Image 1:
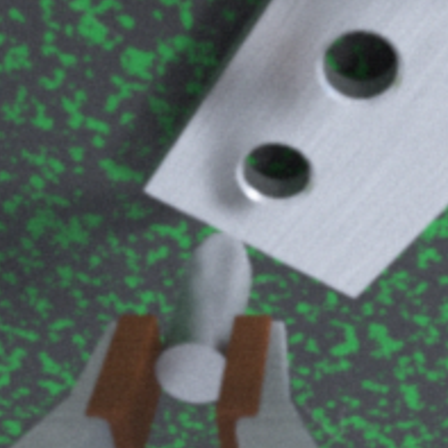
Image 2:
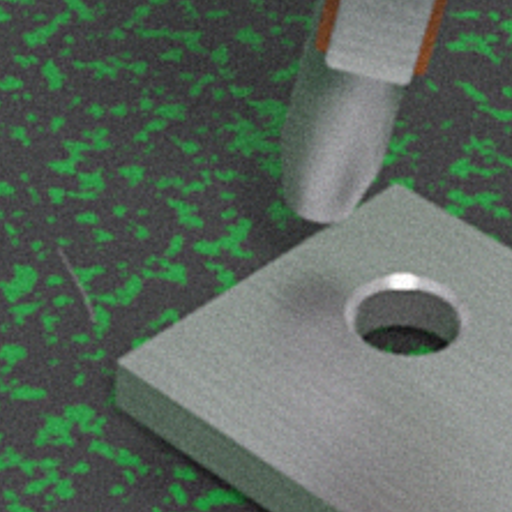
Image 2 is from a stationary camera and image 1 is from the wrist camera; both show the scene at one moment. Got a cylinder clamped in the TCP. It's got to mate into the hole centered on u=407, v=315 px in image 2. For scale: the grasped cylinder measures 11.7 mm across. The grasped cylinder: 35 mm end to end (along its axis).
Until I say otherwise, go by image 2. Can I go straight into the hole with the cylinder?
No. Swing the cylinder's tail end 10° left, pivoting on its tip. Move the cylinder 11 mm right and 11 mm to the near side. Then guide it straight in.
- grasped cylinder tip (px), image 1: (223, 251)
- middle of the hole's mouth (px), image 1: (276, 175)
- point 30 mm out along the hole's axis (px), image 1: (261, 294)
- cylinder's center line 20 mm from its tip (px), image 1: (207, 317)
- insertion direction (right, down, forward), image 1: [0.01, -0.75, 0.66]
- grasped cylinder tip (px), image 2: (318, 198)
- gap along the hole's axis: 7 mm
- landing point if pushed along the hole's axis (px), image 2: (315, 249)
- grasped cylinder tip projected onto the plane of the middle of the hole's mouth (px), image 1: (228, 225)
